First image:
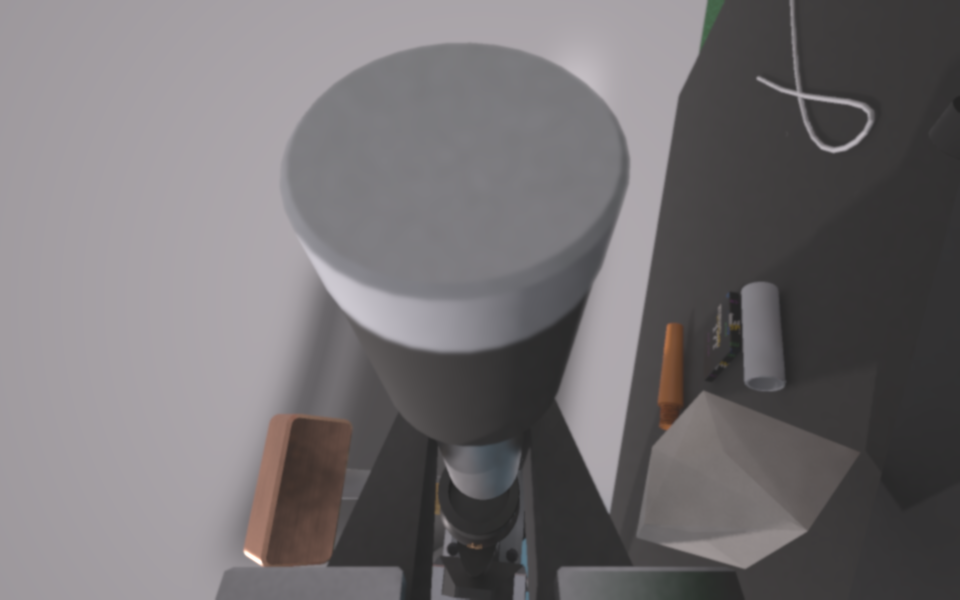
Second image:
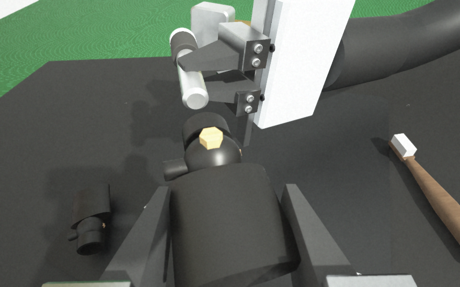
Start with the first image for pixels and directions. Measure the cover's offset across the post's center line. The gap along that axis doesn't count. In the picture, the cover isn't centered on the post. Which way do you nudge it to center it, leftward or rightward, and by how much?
Rightward, 1.7 mm

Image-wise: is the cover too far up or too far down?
Too far down
